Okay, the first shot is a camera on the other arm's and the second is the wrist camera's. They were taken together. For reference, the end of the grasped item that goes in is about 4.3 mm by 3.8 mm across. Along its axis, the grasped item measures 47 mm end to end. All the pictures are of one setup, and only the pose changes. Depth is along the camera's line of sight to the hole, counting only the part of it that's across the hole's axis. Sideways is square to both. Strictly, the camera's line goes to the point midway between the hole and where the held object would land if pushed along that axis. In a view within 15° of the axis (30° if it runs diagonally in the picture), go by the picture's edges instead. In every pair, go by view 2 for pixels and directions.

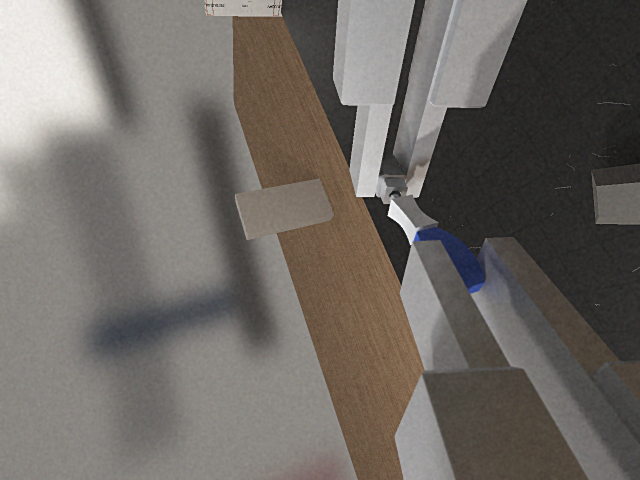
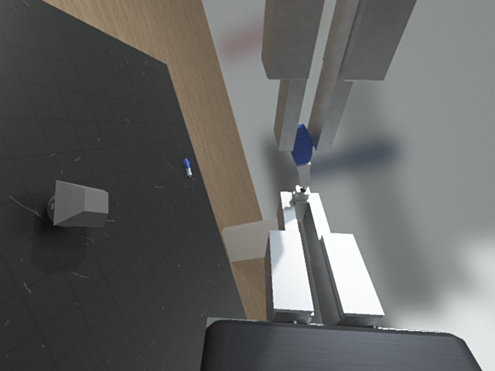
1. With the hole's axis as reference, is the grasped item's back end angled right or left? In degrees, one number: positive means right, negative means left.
-17
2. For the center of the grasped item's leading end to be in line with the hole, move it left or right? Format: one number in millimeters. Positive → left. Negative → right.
+1
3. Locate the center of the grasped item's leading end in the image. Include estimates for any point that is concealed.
[305, 188]
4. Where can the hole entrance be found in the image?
[302, 189]
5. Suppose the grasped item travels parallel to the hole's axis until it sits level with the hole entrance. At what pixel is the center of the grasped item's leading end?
[305, 190]
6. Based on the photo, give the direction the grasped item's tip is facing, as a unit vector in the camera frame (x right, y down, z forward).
[0.25, 0.78, 0.57]

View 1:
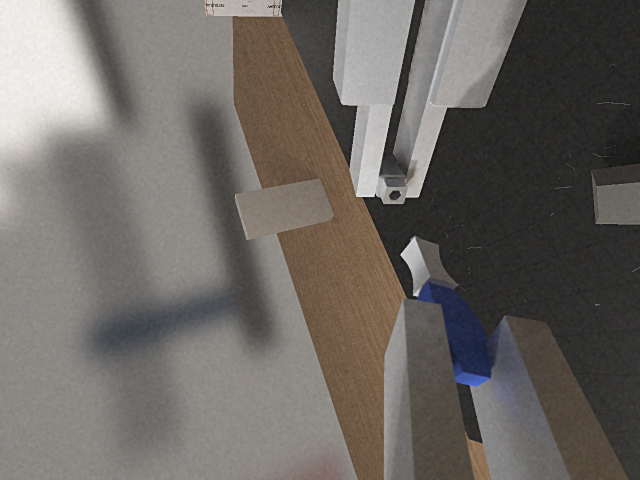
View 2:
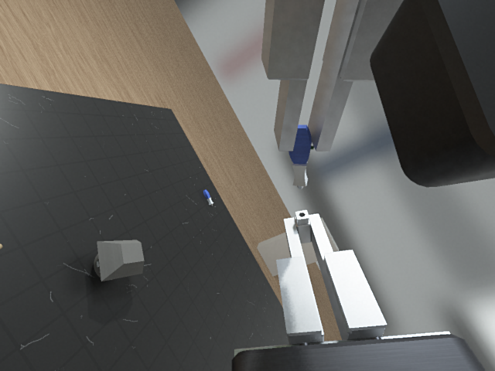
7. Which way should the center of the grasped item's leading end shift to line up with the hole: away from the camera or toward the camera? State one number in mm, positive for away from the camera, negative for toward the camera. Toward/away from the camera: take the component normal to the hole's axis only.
0
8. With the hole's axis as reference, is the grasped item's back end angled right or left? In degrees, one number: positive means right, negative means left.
+3
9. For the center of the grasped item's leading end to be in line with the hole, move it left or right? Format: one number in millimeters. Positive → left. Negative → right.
0
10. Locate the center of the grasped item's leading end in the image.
[300, 188]
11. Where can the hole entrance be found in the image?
[302, 214]
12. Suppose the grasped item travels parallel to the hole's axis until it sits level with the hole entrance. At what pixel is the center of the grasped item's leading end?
[302, 214]
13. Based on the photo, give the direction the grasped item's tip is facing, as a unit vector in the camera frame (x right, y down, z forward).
[0.16, 0.77, 0.61]

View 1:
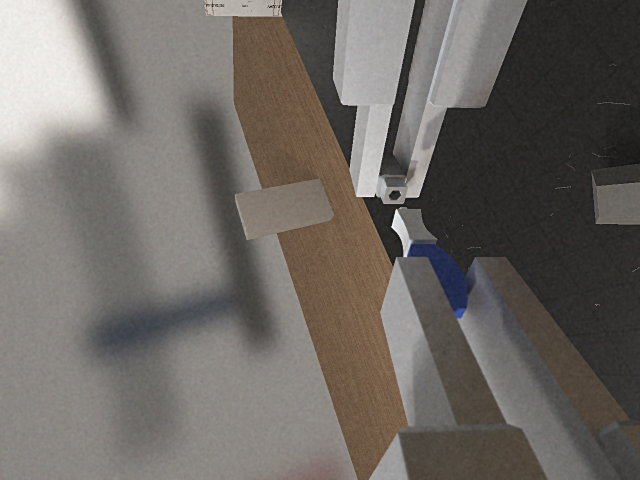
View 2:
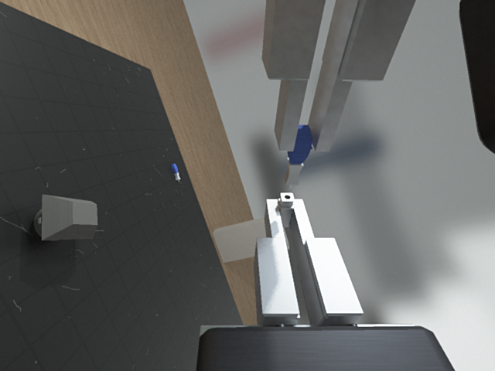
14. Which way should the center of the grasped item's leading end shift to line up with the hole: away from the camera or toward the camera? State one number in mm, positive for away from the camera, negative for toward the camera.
0
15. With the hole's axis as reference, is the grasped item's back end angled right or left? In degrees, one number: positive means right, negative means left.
0
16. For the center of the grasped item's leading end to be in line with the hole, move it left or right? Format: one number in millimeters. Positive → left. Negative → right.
0
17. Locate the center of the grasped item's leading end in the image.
[289, 186]
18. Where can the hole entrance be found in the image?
[287, 197]
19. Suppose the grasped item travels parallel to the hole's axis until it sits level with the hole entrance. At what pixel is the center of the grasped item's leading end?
[287, 197]
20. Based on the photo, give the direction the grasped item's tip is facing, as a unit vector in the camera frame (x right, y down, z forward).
[-0.03, 0.75, 0.66]

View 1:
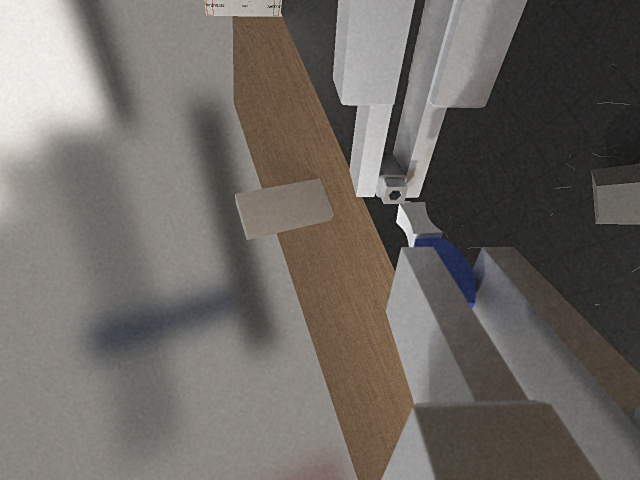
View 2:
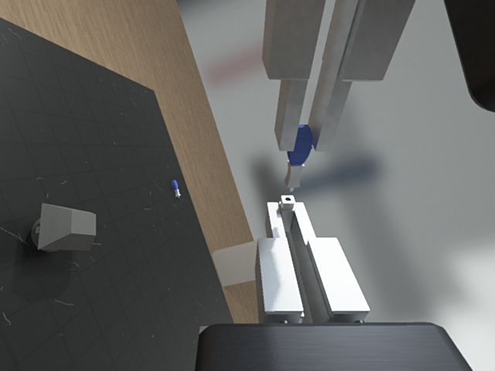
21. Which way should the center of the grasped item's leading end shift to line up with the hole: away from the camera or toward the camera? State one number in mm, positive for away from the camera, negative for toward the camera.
+3
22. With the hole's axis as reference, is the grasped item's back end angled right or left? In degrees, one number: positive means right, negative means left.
0
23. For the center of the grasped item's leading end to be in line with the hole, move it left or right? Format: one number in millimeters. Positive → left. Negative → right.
+1
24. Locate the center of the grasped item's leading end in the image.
[290, 190]
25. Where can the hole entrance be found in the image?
[288, 199]
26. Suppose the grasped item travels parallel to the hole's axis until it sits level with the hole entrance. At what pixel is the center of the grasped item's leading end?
[288, 202]
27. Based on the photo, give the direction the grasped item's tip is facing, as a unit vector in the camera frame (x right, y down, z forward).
[-0.02, 0.81, 0.59]

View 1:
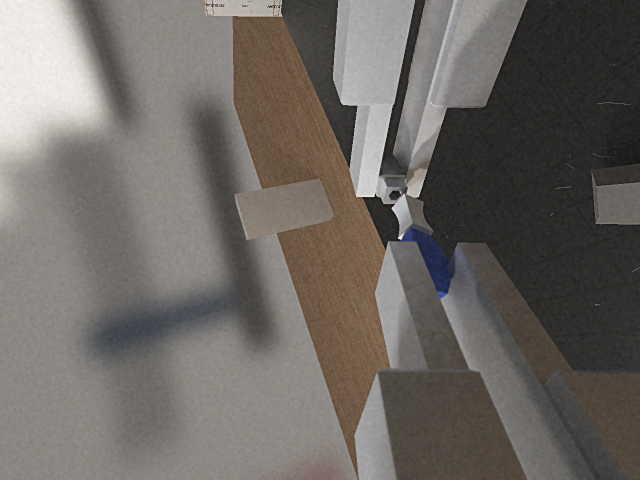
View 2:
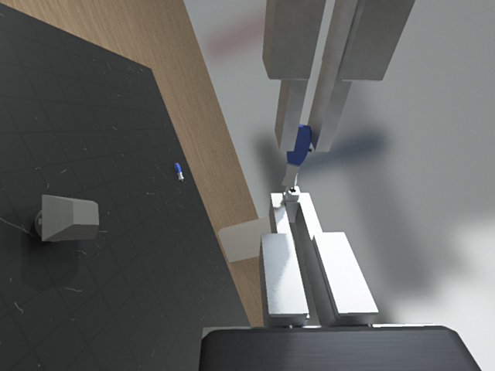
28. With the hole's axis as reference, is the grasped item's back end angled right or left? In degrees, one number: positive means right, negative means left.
+3
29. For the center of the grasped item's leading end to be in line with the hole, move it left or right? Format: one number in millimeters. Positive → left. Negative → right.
-4
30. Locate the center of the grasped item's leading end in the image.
[287, 189]
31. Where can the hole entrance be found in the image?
[292, 190]
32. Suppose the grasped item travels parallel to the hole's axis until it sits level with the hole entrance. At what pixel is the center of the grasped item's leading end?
[287, 190]
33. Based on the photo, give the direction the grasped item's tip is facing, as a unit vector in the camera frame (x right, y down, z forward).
[-0.08, 0.80, 0.59]
